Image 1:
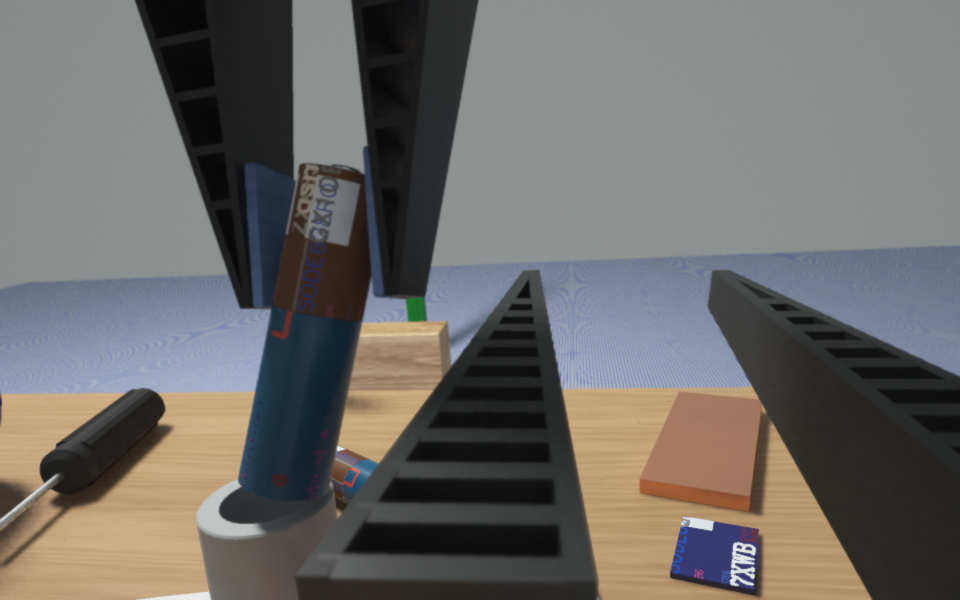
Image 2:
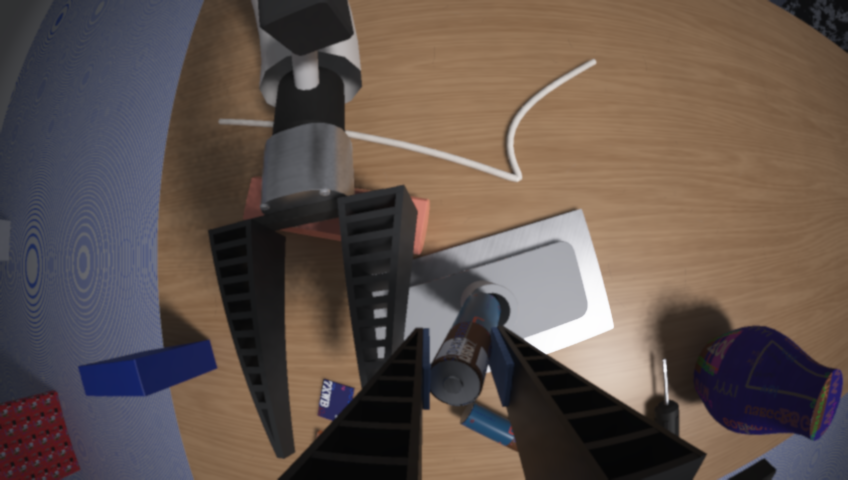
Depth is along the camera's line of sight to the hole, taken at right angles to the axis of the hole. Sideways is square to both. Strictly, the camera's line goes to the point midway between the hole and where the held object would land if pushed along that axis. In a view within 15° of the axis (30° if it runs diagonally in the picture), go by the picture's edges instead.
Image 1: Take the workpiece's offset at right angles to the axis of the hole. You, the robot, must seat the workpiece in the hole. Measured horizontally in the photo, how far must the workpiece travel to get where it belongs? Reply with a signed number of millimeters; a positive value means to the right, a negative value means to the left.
-3.8 mm
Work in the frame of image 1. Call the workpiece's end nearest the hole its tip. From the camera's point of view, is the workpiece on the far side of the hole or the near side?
The near side
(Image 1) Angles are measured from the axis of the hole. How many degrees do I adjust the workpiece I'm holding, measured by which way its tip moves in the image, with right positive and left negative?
18°
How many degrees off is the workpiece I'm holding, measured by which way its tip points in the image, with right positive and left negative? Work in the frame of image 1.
-18°
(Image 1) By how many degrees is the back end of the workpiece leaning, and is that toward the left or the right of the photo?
18°, toward the right.
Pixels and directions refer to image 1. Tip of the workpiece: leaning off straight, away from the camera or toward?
Toward
